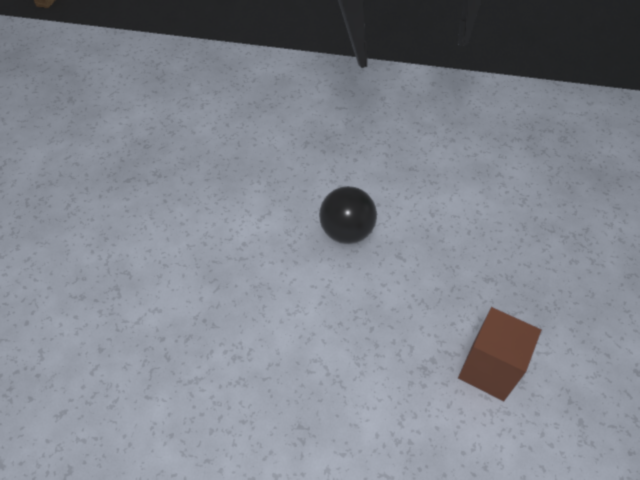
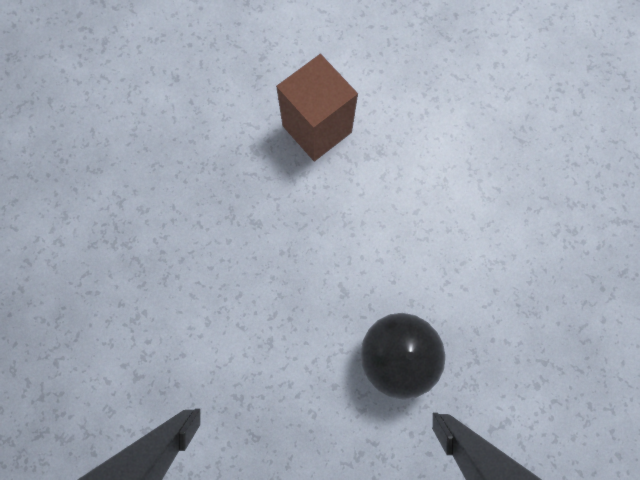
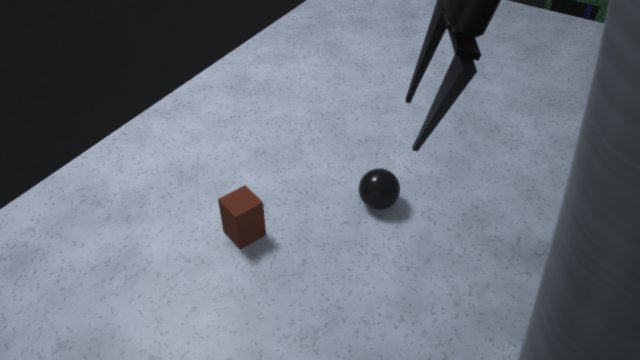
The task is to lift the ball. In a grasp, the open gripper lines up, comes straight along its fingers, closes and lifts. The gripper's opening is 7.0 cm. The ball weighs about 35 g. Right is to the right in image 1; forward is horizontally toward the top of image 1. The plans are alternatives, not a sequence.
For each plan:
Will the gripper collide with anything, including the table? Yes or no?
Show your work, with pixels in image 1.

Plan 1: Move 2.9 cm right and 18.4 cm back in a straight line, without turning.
Path of the gripper's tip: (413, 55) to (513, 286)
Height above the table: 15.5 cm to 15.5 cm
Nothing is in the way.
Answer: No

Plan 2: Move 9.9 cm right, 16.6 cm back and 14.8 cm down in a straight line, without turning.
Path of the gripper's tip: (413, 55) to (545, 373)
Height above the table: 15.5 cm to 0.7 cm
After 19.7 cm, a finger hits the plastic block at (479, 332).
Answer: Yes

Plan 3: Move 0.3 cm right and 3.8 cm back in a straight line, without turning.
Path of the gripper's tip: (413, 55) to (424, 91)
Height above the table: 15.5 cm to 15.5 cm
Nothing is in the way.
Answer: No
